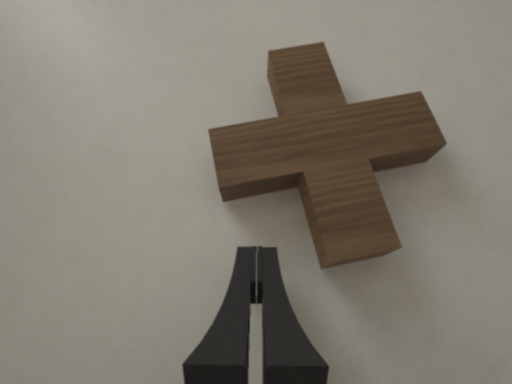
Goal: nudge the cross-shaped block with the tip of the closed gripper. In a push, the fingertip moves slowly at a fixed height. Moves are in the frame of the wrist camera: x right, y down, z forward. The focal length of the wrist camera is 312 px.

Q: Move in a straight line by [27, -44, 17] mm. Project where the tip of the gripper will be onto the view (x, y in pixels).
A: [316, 150]

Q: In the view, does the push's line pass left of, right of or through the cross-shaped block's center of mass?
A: Through it

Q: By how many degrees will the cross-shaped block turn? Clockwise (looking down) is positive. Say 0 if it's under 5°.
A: 0
